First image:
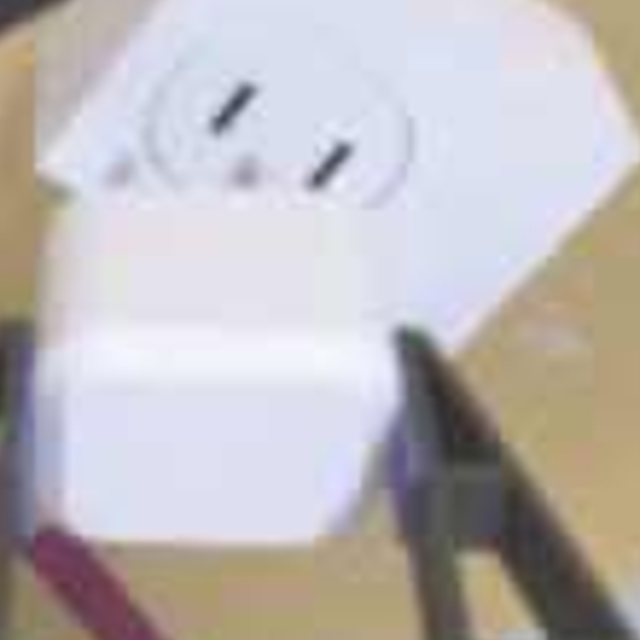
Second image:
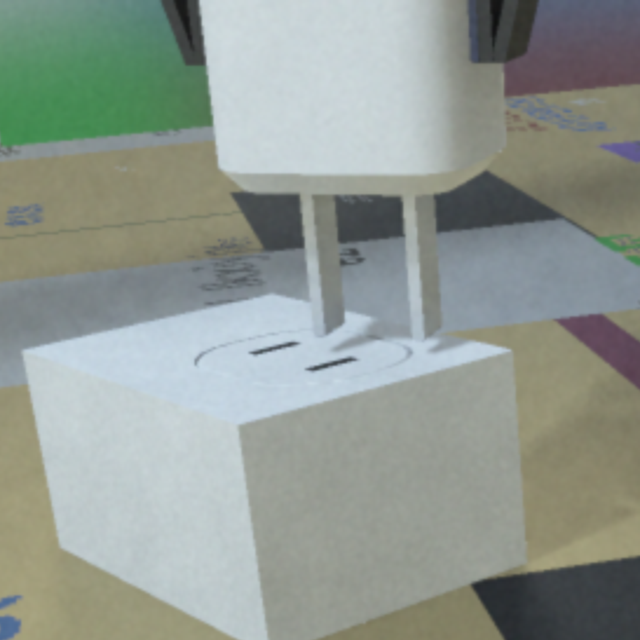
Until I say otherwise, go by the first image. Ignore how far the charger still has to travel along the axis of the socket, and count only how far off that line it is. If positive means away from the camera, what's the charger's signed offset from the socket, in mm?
+2.0 mm
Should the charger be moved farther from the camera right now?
No
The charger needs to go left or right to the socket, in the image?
Right
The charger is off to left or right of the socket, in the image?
Left
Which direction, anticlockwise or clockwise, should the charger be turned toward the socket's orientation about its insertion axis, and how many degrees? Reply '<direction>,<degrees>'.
clockwise,33
